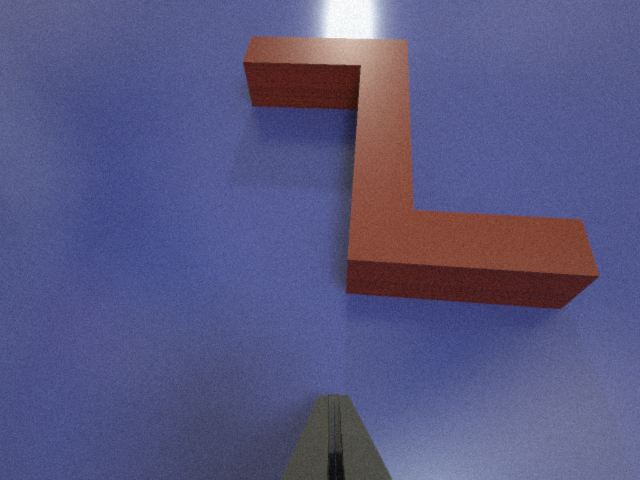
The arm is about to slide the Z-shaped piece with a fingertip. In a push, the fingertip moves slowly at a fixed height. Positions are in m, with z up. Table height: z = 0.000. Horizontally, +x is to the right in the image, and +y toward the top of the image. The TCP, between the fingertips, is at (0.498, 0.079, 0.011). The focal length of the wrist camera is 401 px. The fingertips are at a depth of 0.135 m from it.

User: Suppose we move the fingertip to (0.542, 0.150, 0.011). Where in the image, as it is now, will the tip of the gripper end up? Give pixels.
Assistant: (431, 234)

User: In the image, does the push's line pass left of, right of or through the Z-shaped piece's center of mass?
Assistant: Right of it

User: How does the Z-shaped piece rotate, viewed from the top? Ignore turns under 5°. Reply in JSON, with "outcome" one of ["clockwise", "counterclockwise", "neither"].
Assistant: {"outcome": "counterclockwise"}

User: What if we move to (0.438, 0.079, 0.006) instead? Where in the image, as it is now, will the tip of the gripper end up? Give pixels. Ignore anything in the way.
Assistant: (162, 415)

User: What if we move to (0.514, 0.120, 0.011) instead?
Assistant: (372, 298)
